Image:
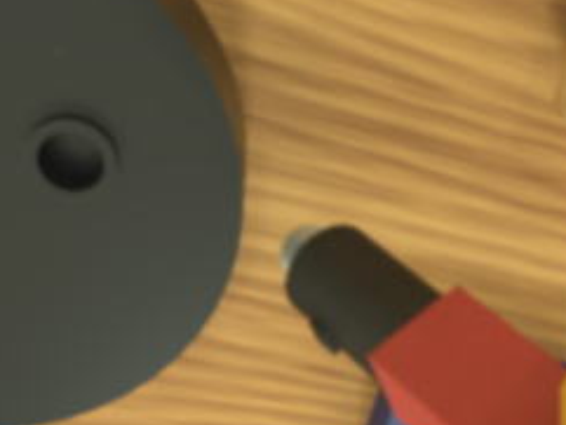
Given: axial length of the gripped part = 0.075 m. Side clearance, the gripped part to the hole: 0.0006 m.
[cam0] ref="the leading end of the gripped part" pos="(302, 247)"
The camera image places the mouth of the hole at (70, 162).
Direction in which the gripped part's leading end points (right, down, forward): [-0.65, -0.52, 0.55]
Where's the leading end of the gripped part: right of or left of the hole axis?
Right
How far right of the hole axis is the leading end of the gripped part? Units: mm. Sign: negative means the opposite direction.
35
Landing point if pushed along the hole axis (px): (301, 216)
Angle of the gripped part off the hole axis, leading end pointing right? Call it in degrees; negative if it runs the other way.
-33
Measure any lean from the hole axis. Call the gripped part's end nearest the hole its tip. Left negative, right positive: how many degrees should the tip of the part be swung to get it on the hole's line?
33°
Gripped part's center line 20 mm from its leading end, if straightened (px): (305, 315)
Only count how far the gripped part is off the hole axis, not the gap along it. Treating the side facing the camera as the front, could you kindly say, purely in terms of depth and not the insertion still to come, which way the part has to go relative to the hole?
Toward the front
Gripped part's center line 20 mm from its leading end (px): (382, 315)
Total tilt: 33°
